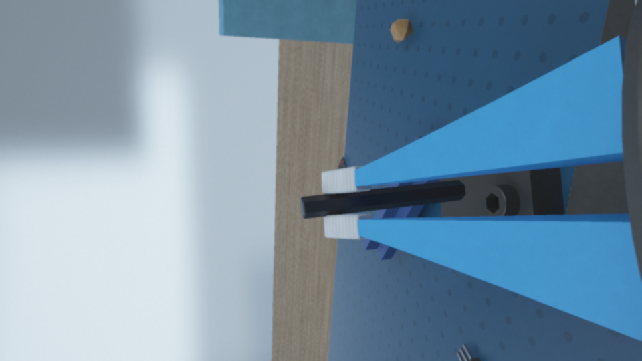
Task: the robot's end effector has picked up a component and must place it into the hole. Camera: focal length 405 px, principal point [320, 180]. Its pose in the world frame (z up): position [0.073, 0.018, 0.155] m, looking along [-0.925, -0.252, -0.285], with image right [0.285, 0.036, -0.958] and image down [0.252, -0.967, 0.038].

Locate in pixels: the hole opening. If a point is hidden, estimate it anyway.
[492, 203]
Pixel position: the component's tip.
[461, 189]
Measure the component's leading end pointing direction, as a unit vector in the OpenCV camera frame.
[0.97, -0.10, 0.22]
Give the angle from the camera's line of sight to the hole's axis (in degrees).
51
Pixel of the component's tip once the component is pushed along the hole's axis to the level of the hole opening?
[492, 188]
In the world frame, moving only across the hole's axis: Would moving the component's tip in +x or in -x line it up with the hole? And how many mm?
1.4 mm +x
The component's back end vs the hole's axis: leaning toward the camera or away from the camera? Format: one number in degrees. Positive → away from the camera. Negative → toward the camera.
4
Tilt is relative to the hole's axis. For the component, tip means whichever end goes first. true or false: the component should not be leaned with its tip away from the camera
false
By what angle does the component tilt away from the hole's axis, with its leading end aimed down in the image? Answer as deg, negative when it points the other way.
-3
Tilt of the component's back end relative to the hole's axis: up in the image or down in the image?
down
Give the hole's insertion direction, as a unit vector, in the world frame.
[0.00, 0.00, -1.00]
